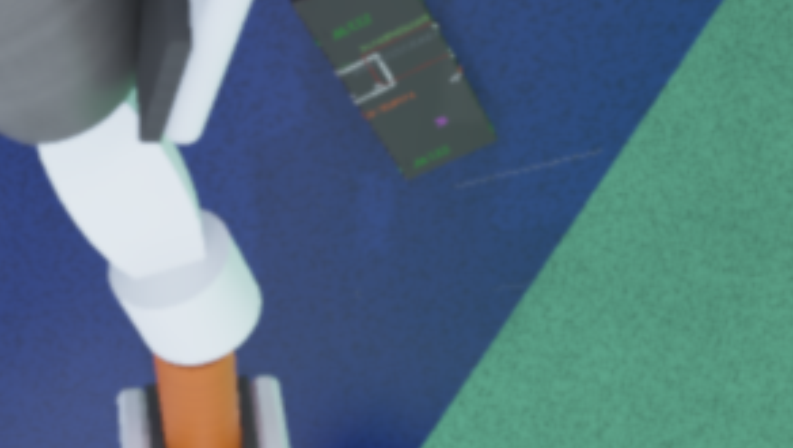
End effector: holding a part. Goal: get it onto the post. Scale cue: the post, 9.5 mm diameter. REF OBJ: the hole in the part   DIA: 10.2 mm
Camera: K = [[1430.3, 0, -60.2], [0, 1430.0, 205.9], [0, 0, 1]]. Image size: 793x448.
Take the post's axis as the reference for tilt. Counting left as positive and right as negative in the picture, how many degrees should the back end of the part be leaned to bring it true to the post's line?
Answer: -16°
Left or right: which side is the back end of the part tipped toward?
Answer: Left
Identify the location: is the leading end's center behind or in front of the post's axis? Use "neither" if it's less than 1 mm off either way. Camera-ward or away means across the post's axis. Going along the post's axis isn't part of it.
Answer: neither
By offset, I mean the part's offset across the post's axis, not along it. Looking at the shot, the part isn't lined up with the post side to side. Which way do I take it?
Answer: Left
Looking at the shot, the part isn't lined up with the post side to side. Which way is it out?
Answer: Right
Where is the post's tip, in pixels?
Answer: x=192, y=338
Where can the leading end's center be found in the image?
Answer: x=201, y=313
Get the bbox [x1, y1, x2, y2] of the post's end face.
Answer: [152, 307, 232, 370]
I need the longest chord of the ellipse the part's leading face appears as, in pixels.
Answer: 122 px
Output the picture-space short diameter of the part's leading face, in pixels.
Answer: 92 px
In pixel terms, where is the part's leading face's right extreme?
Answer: x=260, y=297
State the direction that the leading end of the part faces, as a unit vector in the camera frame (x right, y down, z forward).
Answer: [0.45, 0.62, 0.64]
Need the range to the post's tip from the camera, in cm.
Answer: 17.4 cm
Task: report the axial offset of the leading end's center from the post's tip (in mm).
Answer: 4.1 mm
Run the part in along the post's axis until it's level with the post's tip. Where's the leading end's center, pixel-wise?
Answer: x=203, y=335
